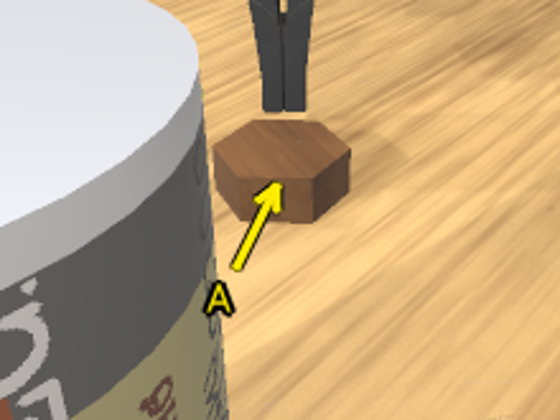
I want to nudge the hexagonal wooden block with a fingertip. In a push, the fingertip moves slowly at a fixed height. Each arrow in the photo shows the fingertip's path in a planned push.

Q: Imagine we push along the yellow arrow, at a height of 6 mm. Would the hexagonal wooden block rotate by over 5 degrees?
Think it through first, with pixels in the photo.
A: The push goes from (236, 267) to (276, 186).
In the photo, it goes mostly up.
The center of mass is at (281, 168). Projected to the push's height, it's at (281, 176).
The push's line passes through the center of mass.
Pushing up, through the center of mass, slides it with almost no turn.
Answer: No.
